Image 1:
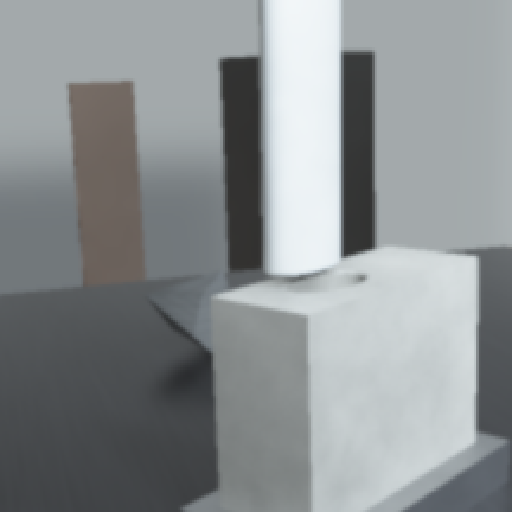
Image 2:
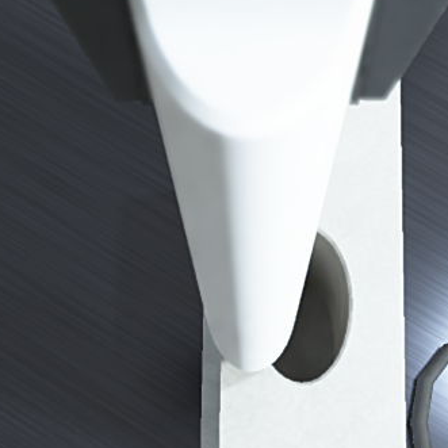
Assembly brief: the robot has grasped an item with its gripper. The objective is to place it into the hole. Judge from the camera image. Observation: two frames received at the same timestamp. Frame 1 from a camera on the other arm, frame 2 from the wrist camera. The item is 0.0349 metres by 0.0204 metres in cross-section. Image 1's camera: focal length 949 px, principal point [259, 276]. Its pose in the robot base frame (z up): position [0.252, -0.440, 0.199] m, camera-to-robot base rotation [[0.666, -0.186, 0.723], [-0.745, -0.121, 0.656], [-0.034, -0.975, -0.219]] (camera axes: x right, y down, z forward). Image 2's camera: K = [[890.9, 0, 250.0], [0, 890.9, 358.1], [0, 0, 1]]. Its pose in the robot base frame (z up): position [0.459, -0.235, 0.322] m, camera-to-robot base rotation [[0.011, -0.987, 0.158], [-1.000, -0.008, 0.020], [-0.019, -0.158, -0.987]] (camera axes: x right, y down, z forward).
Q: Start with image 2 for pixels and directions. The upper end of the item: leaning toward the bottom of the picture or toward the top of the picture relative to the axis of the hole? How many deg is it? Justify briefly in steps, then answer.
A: Leading end at [250, 295]
50 mm back along its center line: [250, 226]
If it were straight, that would be at [244, 226]
The difference has a component of 0.2 px toward the top of the picture
At about 5.76 px/mm, that's 0.2 / 5.76 = 0.0 mm
Its upper end leans asin(0.0 / 50) = 0° that way
=> 0°
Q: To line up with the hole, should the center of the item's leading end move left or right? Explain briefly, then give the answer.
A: Leading end at [250, 295], hole at [301, 303]
Gap along the axis ≈ 3.3 mm
Pushed straight in, it lands at [250, 298]
Its miss has a component of 51.1 px left
Scale that way ≈ 4.42 px/mm
Offset = 51.1 / 4.42 = 11.6 mm
=> Right
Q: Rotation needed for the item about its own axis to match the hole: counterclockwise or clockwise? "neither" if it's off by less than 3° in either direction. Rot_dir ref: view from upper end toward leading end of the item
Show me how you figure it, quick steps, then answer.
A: Across its leading end, its midline runs from [210, 295] to [290, 295]
Matched to the hole, that would run from [210, 294] to [290, 295]
So it's rolled about 1° counterclockwise
=> neither
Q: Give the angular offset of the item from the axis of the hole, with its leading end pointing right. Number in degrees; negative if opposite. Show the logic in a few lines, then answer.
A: Leading end at [250, 295]
50 mm back along its center line: [250, 226]
If it were straight, that would be at [244, 226]
The difference has a component of 5.7 px right
At about 5.98 px/mm, that's 5.7 / 5.98 = 1.0 mm
Its upper end leans asin(1.0 / 50) = 1° that way, so its leading end points left
=> -1
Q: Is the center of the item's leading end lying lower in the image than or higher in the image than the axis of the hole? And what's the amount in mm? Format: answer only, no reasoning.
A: Higher, 1.2 mm
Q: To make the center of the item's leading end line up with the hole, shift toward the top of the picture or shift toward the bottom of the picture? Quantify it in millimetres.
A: Down, 1.2 mm
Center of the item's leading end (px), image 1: [302, 267]
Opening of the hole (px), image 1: [326, 281]
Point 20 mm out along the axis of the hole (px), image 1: [325, 223]
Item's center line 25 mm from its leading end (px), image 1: [301, 197]
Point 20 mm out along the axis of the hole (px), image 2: [305, 281]
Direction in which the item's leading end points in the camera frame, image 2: [0.00, 0.16, 0.99]
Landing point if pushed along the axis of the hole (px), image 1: [302, 276]
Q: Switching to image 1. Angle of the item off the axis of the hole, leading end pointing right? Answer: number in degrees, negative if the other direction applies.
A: -1
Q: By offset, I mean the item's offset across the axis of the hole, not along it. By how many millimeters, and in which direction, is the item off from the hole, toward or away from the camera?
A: 8.1 mm away from the camera
